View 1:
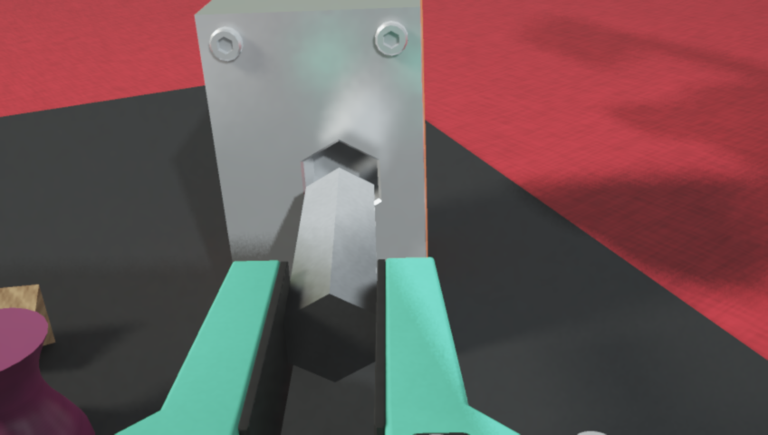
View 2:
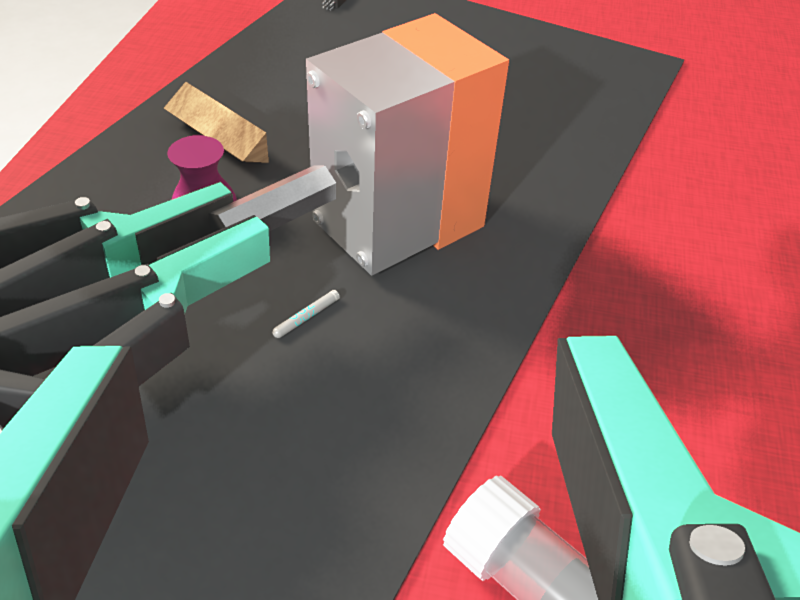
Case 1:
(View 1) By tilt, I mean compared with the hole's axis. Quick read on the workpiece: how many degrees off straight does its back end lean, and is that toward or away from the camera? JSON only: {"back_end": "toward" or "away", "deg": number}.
{"back_end": "toward", "deg": 2}
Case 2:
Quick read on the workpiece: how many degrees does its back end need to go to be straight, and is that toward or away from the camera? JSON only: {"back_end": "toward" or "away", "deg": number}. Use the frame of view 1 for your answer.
{"back_end": "away", "deg": 2}
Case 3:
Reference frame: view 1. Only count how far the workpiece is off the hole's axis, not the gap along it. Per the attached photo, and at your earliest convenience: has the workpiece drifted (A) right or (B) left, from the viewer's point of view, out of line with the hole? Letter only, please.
A
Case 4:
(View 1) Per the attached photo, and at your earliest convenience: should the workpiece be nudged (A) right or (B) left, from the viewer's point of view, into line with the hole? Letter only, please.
B
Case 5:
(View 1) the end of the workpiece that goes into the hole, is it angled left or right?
left
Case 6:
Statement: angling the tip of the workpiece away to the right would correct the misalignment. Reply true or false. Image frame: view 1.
true
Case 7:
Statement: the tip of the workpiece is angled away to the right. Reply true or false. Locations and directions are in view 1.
false
